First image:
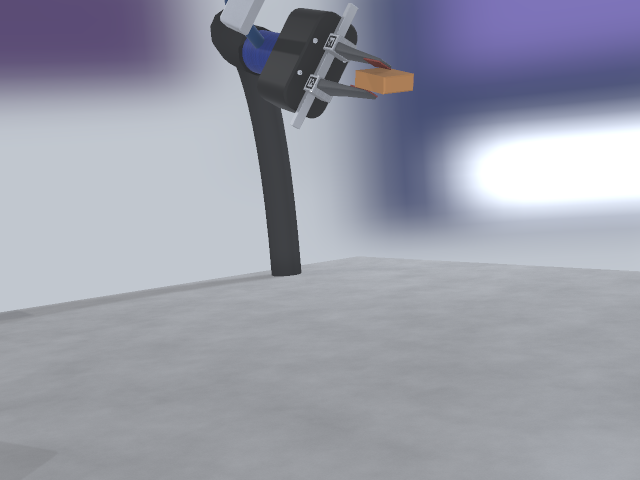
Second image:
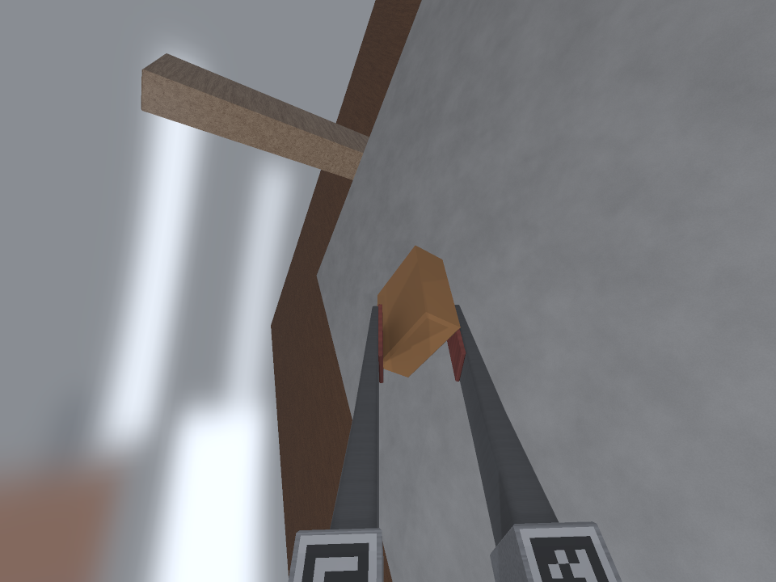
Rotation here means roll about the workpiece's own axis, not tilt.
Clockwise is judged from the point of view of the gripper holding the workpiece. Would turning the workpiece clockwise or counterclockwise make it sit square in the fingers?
counterclockwise
